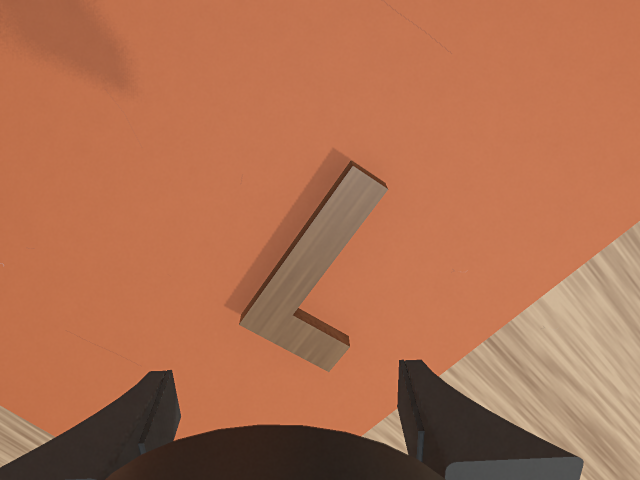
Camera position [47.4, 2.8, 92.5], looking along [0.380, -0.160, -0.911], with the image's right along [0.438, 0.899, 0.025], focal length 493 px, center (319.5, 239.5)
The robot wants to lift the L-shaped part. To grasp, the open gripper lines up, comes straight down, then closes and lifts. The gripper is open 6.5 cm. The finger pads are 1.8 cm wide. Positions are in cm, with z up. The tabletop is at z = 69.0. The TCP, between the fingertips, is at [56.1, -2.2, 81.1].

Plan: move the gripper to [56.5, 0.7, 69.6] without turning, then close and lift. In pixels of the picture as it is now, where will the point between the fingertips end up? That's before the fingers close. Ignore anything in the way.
[350, 215]

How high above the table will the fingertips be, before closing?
0.6 cm

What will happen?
It's held firmly, and lifts cleanly.
